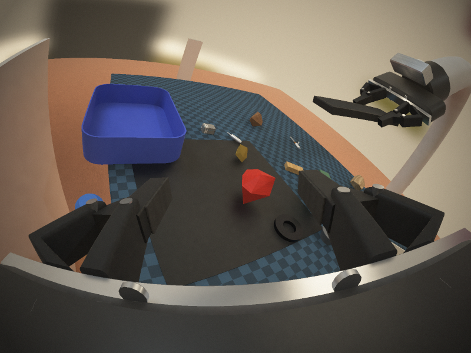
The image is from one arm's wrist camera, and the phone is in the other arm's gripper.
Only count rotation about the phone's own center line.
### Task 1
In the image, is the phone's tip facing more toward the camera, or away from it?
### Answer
toward
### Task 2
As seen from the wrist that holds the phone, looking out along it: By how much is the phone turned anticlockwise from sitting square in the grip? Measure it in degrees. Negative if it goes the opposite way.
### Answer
-5
